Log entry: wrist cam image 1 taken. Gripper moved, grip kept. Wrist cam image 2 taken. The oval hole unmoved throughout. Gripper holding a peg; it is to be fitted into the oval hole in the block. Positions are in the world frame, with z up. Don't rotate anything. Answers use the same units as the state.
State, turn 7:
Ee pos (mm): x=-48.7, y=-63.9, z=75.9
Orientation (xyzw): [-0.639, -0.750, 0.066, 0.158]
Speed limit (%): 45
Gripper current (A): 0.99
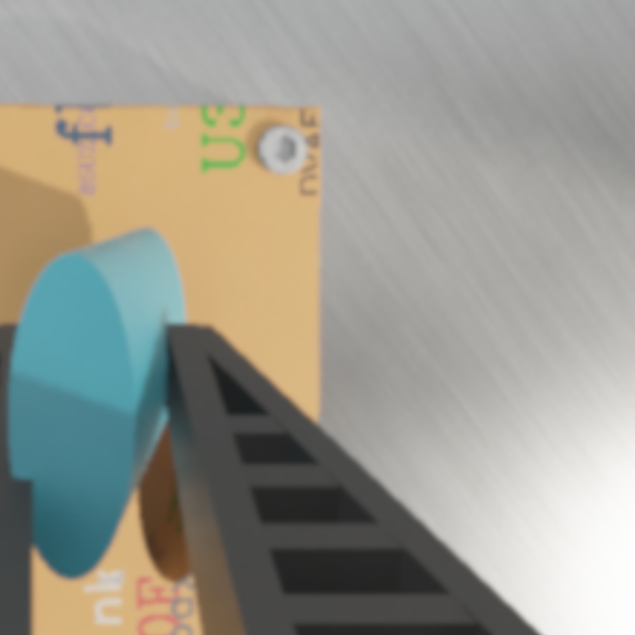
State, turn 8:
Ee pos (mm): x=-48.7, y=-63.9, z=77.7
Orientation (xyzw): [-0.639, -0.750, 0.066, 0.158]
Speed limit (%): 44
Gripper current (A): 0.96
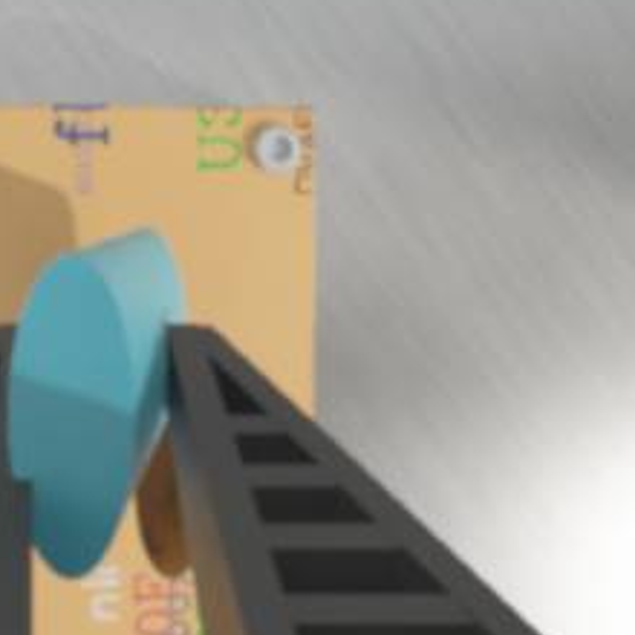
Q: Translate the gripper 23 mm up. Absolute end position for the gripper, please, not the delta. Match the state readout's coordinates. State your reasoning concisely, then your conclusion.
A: Now at x=-48.7, y=-63.9, z=77.7
Move by x=0.0, y=0.0, z=23.0
x: -48.7 + 0.0 = -48.7
y: -63.9 + 0.0 = -63.9
z: 77.7 + 23.0 = 100.7
=> x=-48.7, y=-63.9, z=100.7
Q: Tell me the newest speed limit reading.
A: 44%
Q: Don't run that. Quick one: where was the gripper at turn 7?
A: x=-48.7, y=-63.9, z=75.9
